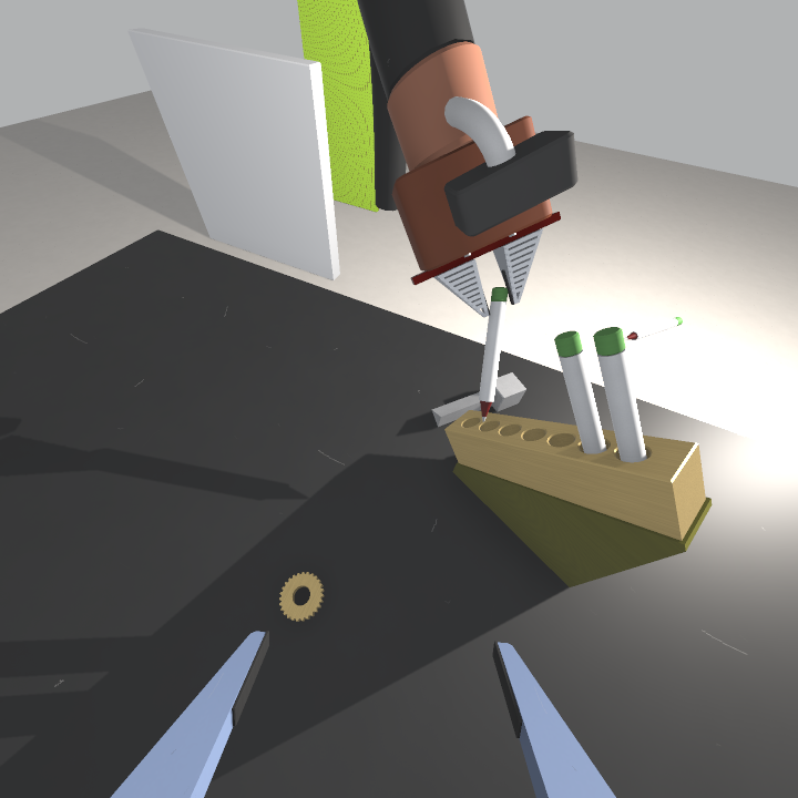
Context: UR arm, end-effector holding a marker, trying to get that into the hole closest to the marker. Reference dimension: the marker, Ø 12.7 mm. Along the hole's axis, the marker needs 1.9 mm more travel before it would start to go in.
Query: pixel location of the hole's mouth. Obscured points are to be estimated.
(489,425)
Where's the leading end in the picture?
(483,421)
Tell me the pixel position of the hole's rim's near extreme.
(490,430)
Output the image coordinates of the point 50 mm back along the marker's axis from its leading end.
(490,364)
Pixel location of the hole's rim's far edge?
(487,421)
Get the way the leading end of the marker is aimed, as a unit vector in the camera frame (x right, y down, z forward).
[-0.08, 0.98, 0.17]
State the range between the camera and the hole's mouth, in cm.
29.9 cm
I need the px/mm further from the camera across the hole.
0.6
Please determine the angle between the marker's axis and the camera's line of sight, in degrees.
78°
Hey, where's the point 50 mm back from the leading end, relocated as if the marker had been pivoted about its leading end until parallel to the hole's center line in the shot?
(464,370)
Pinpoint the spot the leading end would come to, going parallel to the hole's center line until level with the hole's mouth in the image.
(484,423)
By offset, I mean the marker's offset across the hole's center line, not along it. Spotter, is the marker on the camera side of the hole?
No
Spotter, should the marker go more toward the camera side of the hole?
Yes
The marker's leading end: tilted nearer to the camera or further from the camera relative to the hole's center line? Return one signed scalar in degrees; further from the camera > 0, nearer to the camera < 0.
-14
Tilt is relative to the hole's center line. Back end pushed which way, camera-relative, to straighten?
Toward the camera.
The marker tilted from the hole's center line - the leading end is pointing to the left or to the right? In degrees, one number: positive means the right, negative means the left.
-26
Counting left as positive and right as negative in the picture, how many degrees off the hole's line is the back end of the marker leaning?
-26°
